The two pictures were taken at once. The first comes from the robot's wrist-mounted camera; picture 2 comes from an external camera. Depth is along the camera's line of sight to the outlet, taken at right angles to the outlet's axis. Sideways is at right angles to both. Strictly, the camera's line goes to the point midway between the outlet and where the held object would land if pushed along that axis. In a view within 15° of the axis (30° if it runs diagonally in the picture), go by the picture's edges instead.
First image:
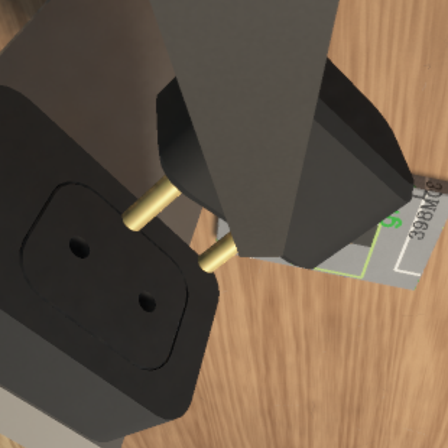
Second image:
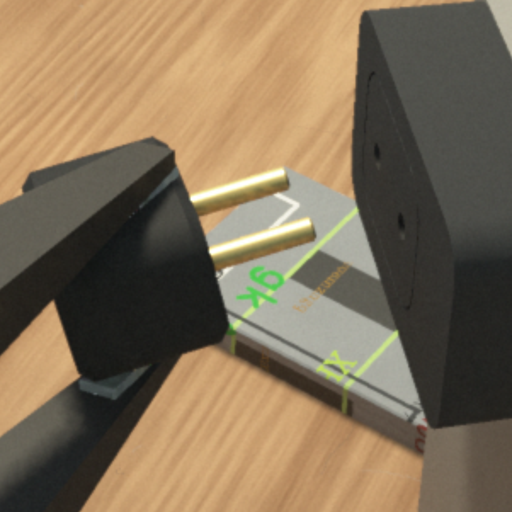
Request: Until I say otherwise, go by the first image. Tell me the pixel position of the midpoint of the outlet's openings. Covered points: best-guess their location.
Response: (114, 275)
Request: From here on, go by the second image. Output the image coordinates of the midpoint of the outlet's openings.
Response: (389, 190)
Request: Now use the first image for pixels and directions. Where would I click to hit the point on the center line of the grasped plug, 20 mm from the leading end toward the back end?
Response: (239, 186)
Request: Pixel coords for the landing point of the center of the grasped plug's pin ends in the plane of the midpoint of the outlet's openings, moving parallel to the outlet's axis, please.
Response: (117, 273)
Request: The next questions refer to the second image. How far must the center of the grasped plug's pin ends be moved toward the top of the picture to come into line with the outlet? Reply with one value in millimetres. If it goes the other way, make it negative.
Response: 0
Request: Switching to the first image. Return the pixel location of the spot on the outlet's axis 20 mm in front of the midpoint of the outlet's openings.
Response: (180, 239)
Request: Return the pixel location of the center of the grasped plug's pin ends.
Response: (168, 245)
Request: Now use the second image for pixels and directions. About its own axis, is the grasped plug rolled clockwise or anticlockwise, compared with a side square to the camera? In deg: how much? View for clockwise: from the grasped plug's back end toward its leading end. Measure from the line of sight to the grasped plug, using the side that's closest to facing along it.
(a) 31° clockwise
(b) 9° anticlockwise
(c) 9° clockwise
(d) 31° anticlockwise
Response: a
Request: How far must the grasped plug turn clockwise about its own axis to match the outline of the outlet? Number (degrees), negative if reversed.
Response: 13
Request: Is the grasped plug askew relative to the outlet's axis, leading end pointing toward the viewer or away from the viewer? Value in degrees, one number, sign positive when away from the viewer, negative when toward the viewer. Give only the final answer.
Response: -3
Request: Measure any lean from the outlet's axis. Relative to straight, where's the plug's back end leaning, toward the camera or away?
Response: It's leaning away from the camera.
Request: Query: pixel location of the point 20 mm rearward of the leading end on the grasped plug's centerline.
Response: (190, 235)
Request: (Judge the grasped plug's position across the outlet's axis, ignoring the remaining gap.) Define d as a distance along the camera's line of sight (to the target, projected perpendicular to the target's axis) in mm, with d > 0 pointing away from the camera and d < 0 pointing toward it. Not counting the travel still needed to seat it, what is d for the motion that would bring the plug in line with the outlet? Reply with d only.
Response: -1
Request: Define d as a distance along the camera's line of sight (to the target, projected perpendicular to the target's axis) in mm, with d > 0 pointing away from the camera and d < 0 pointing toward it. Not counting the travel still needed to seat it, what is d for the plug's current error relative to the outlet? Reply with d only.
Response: 1
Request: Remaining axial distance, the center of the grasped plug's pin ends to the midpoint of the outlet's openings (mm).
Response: 16 mm
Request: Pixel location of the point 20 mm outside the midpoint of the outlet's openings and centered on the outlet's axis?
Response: (278, 202)
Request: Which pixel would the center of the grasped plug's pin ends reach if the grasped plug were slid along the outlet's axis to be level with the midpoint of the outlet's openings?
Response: (388, 193)
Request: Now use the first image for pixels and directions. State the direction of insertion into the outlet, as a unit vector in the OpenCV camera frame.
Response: [-0.78, 0.34, 0.53]
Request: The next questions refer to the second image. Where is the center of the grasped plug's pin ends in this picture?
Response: (300, 202)
